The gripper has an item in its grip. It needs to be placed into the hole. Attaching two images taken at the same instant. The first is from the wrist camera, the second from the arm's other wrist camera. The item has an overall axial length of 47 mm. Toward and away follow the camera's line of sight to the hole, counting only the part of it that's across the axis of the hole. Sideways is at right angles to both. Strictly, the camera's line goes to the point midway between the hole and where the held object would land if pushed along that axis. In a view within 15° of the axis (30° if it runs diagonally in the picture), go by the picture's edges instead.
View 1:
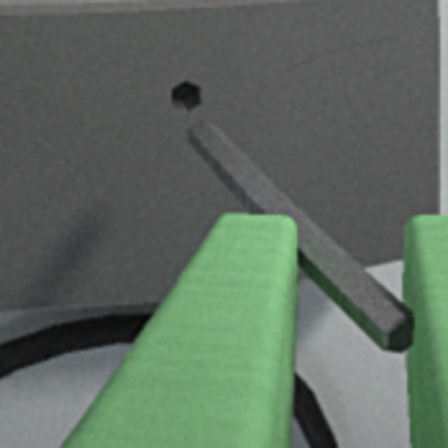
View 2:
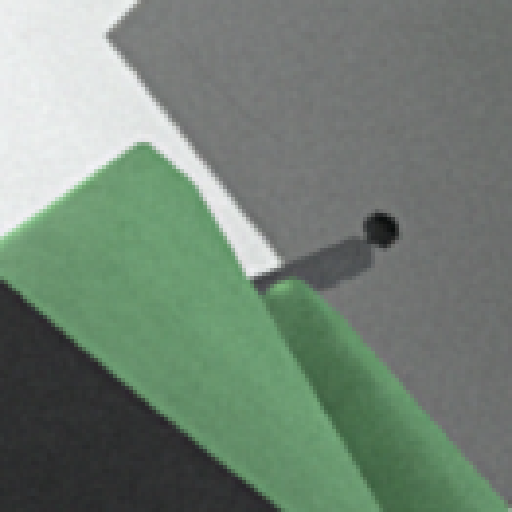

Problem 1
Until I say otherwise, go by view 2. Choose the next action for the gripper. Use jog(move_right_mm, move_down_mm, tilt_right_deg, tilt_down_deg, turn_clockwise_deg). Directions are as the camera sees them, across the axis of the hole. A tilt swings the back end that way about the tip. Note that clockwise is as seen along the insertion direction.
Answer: jog(-1.1, 0.9, 3, 9, -3)
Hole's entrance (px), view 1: (186, 96)
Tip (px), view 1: (201, 132)
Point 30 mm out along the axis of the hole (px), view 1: (232, 176)
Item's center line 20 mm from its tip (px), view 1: (263, 200)
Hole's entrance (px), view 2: (381, 229)
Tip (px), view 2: (358, 255)
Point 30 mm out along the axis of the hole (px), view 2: (283, 323)
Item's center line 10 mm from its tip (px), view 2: (321, 271)
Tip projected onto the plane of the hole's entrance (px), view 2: (390, 223)
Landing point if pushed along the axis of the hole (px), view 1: (186, 105)
